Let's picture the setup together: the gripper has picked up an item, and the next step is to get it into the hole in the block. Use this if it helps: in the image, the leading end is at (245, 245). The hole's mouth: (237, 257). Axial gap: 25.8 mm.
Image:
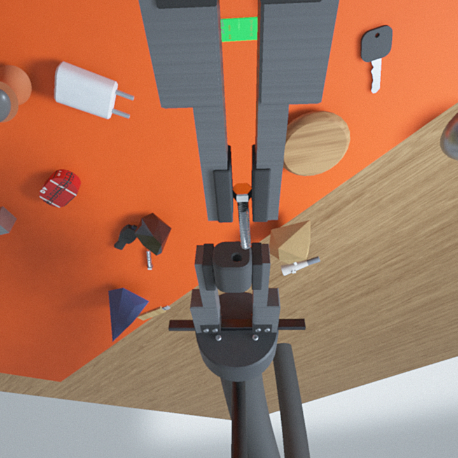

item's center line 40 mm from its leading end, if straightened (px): (245, 192)
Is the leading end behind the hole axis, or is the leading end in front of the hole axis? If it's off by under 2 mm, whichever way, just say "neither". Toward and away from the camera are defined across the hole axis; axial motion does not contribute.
in front
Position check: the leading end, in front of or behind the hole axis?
in front
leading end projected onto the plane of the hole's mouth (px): (246, 271)
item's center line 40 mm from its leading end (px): (242, 192)
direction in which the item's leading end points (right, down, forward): [0.07, 0.67, 0.74]
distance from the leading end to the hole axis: 12.5 mm
